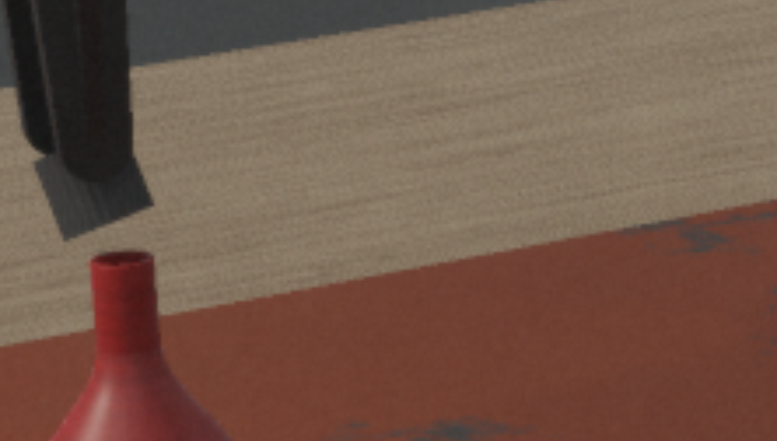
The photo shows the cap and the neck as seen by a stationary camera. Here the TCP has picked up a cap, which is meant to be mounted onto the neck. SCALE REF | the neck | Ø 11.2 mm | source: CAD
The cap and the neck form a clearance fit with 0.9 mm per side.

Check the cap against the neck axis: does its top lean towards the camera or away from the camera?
Away

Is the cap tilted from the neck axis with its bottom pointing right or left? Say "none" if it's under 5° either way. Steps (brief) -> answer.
Bottom at [109, 223]
10 mm back along its center line: [87, 169]
If it were straight, that would be at [105, 167]
The difference has a component of 17.3 px left
At about 5.82 px/mm, that's 17.3 / 5.82 = 3.0 mm
Its top leans asin(3.0 / 10) = 17° that way, so its bottom points right
Final answer: Right
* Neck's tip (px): [121, 258]
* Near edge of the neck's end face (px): [122, 266]
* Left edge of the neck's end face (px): [89, 260]
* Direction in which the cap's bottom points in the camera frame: [0.37, 0.93, -0.01]
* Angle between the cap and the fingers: 21°
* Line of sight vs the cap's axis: 89°
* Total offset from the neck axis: 2.7 mm
